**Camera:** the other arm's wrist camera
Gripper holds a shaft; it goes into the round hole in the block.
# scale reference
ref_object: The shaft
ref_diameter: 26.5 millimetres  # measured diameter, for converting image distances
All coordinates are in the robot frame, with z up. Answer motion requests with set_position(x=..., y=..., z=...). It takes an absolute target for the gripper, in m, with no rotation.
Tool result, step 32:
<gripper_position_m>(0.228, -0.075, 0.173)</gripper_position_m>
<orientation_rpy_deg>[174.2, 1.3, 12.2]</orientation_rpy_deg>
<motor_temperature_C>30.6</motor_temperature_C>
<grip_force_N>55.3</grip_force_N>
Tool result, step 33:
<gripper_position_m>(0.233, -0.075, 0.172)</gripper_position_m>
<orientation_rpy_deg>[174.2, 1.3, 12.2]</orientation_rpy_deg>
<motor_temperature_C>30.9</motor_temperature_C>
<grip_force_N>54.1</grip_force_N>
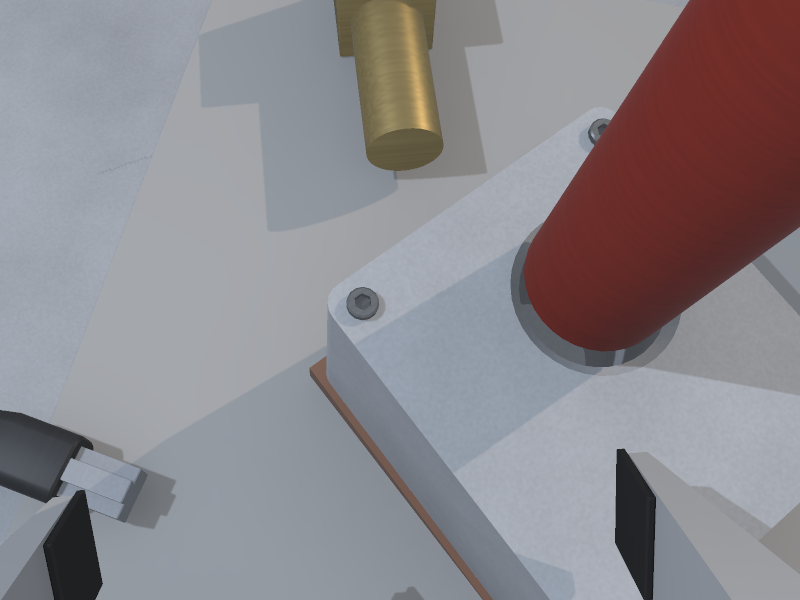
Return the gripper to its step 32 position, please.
set_position(x=0.228, y=-0.075, z=0.173)
